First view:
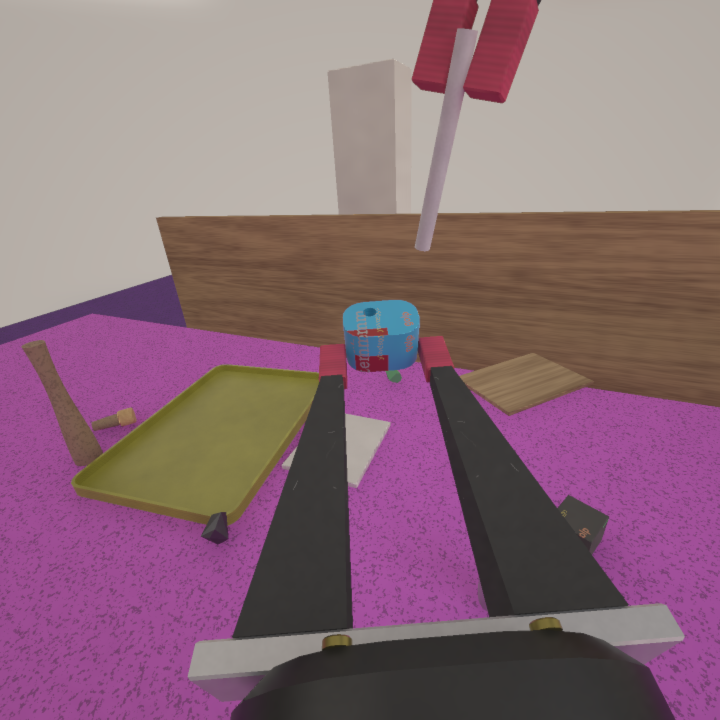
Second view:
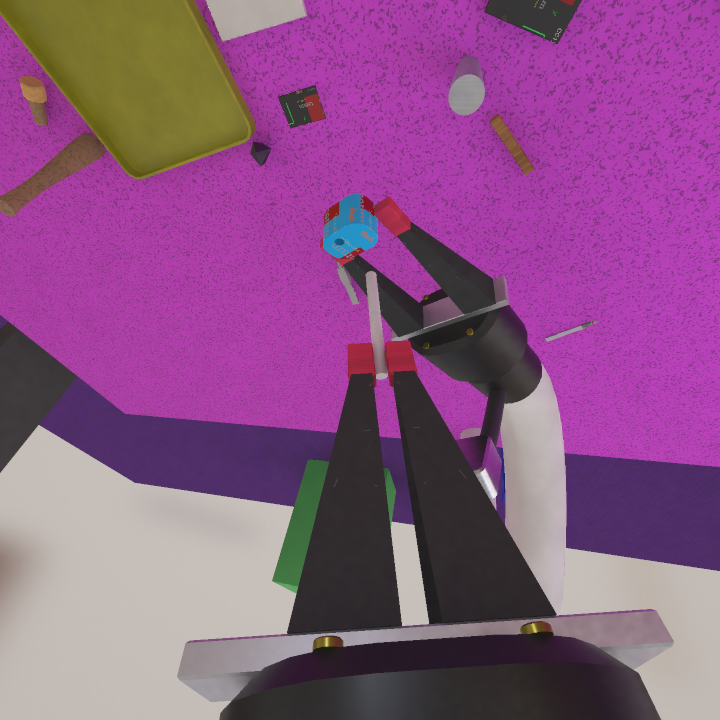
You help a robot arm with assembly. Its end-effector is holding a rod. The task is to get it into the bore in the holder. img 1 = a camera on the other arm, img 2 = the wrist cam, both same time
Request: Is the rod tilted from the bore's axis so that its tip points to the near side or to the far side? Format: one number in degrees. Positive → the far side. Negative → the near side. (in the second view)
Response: +10

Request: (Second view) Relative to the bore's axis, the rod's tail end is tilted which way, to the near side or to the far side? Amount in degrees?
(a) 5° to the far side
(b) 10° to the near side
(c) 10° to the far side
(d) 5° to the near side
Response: b
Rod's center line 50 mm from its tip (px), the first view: [461, 61]
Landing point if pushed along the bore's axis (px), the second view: [370, 228]

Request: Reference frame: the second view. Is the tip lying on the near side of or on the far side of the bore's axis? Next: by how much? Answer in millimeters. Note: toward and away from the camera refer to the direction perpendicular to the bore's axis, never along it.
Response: Near side, 10 mm

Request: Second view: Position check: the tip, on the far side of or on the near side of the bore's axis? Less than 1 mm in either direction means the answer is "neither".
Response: Near side
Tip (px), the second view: [370, 275]
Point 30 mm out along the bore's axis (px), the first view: [366, 242]
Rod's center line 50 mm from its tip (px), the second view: [379, 363]
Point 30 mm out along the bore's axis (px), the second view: [338, 290]

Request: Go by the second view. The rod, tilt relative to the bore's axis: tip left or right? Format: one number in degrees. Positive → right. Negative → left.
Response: -3
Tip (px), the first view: [422, 248]
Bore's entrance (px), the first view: [369, 311]
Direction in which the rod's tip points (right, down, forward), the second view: [-0.06, -0.84, 0.54]
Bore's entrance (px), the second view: [339, 242]
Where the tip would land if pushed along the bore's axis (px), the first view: [417, 312]
